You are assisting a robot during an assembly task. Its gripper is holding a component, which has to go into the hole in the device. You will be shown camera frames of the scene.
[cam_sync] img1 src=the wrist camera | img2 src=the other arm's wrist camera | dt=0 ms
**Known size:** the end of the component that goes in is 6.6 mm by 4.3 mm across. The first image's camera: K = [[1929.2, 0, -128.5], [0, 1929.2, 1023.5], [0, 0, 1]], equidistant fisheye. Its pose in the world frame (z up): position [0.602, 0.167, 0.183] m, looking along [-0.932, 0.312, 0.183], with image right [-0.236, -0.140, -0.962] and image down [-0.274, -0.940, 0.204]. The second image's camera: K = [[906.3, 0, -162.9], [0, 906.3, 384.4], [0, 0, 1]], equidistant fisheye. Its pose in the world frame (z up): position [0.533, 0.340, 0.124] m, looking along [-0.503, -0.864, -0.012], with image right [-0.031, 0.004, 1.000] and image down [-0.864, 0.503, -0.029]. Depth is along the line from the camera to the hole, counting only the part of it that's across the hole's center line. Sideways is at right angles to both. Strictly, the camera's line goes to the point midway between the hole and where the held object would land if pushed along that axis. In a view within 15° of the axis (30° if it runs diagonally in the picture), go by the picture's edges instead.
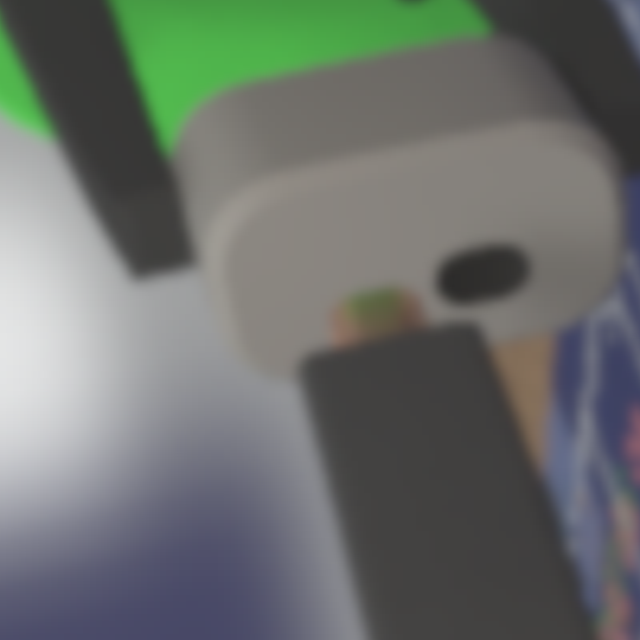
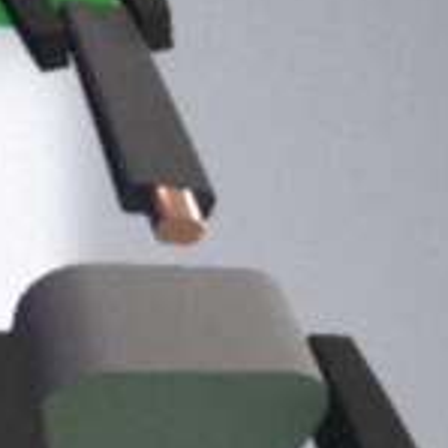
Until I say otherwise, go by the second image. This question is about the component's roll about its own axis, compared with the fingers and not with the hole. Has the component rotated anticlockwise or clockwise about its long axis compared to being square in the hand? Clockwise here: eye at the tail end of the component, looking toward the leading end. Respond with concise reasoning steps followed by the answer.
Across its leading end, its midline runs from (154, 229) to (203, 234)
Square in the fingers, that would run from (153, 236) to (205, 227)
So it's rolled about 19° anticlockwise
Answer: anticlockwise
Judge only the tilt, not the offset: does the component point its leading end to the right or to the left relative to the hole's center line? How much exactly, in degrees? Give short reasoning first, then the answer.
Leading end at (179, 232)
50 mm back along its center line: (103, 39)
If it were straight, that would be at (90, 35)
The difference has a component of 10.9 px to the right
At about 6.05 px/mm, that's 10.9 / 6.05 = 1.8 mm
Its tail end leans asin(1.8 / 50) = 2° that way, so its leading end points to the left
Answer: left, 2°
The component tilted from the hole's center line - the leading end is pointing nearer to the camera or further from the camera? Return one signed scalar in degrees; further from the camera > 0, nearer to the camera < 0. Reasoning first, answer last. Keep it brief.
Leading end at (179, 232)
50 mm back along its center line: (103, 39)
If it were straight, that would be at (90, 35)
The difference has a component of 8.3 px further from the camera
At about 5.3 px/mm, that's 8.3 / 5.3 = 1.6 mm
Its tail end leans asin(1.6 / 50) = 2° that way, so its leading end points nearer to the camera
Answer: -2
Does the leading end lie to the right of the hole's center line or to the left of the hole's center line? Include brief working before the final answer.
Leading end at (179, 232), hole at (108, 332)
Gap along the axis ≈ 10.8 mm
Pushed straight in, it lands at (204, 295)
Its miss has a component of 103.0 px to the right
Scale that way ≈ 8.78 px/mm
Offset = 103.0 / 8.78 = 11.7 mm
Answer: right
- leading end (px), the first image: (375, 314)
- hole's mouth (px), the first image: (482, 275)
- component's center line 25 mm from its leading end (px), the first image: (456, 558)
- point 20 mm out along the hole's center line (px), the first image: (565, 435)
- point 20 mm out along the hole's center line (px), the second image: (76, 220)
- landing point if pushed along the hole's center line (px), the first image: (339, 233)
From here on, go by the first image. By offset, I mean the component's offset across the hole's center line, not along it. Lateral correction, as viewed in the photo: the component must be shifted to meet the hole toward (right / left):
Right
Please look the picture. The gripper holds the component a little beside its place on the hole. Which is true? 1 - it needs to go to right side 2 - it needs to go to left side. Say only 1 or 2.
1
